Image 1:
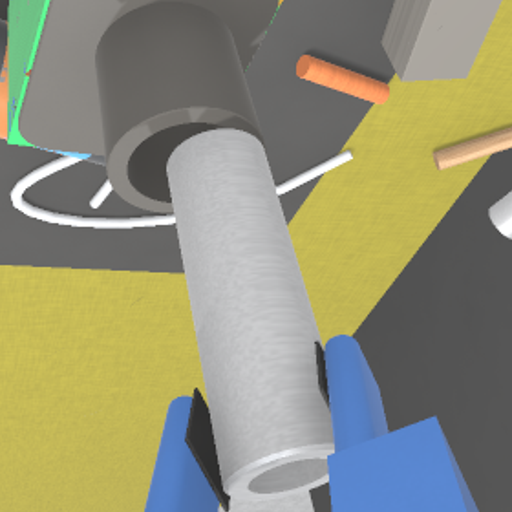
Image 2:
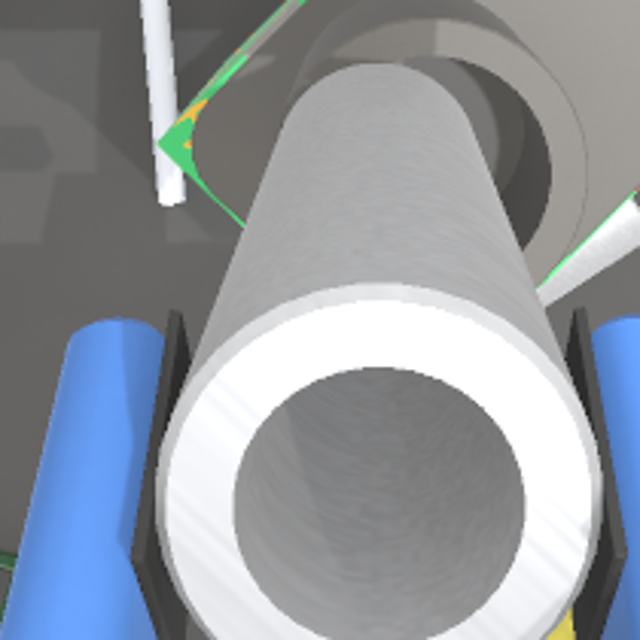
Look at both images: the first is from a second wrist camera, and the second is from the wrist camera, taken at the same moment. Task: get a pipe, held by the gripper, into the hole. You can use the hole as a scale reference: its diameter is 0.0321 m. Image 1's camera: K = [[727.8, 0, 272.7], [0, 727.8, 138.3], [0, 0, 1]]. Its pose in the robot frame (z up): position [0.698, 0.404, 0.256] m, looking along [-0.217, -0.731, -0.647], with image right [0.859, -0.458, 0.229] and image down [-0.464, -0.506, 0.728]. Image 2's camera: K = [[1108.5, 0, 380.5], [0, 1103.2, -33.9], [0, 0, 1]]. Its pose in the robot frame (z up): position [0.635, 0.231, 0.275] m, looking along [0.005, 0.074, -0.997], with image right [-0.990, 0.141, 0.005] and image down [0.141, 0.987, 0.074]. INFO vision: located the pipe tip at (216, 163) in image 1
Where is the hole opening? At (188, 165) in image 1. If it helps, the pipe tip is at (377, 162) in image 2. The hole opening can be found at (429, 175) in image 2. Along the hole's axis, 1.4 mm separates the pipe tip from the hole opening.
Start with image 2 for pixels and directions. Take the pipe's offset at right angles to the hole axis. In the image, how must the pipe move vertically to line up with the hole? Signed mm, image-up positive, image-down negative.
-2.2 mm
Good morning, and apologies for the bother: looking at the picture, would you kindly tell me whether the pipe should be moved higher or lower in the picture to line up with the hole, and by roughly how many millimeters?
Lower, by 2.2 mm
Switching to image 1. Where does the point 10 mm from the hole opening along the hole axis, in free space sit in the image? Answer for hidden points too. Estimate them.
(194, 194)
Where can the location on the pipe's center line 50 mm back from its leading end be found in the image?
(257, 333)
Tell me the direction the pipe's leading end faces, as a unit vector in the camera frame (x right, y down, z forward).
[-0.23, -0.73, 0.65]
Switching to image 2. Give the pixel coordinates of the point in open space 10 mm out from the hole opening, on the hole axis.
(433, 197)
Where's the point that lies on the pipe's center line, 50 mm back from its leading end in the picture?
(377, 308)
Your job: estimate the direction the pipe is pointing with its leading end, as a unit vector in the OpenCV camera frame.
[0.00, -0.07, 1.00]
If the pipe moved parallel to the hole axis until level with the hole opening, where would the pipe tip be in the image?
(377, 159)
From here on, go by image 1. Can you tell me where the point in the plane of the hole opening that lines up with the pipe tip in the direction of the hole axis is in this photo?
(215, 159)
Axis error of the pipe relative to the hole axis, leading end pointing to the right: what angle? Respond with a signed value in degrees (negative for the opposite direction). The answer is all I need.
0
